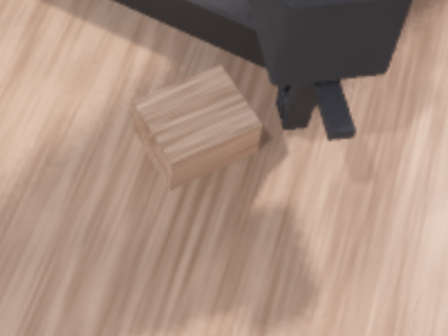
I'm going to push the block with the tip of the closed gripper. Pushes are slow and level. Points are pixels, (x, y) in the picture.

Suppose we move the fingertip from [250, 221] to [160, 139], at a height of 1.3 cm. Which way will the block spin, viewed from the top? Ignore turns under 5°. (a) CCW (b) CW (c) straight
b
